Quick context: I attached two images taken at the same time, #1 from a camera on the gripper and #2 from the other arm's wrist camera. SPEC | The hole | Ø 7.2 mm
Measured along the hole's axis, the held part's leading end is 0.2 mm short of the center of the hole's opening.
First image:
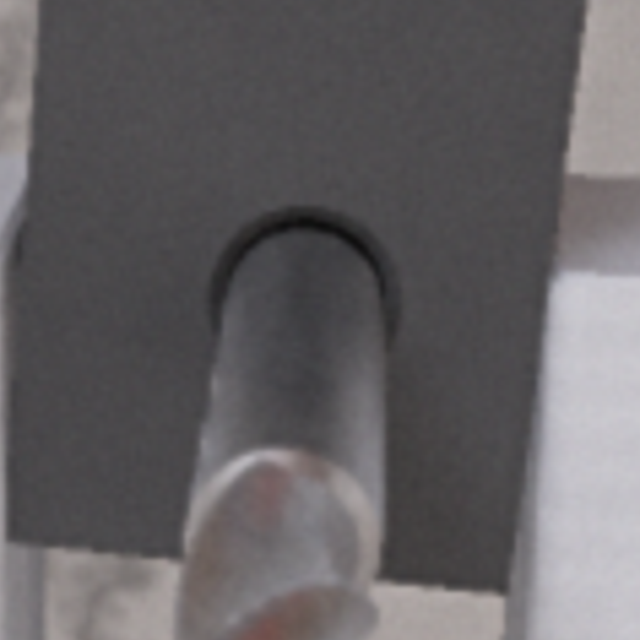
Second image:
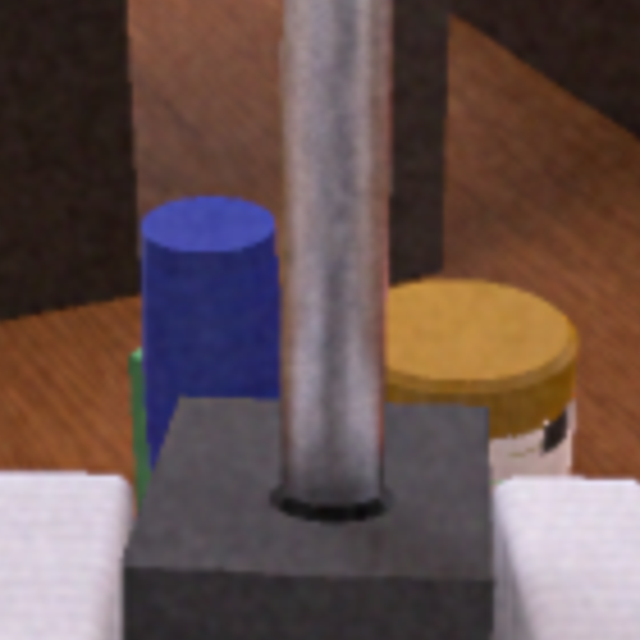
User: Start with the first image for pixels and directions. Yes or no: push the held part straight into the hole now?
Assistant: Yes. It's lined up and straight, so push it straight in.
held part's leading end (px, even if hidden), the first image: (304, 304)
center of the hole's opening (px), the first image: (305, 302)
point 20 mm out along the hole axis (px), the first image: (296, 427)
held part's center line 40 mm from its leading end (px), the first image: (279, 584)
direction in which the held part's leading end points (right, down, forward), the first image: [0.00, -0.41, 0.91]
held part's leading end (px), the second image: (331, 496)
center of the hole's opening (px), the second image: (332, 498)
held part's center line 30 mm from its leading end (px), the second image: (337, 45)
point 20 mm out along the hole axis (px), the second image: (337, 206)
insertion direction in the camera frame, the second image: [-0.01, 0.93, 0.38]
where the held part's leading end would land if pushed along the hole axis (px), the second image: (331, 498)
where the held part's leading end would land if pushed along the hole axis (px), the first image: (304, 303)
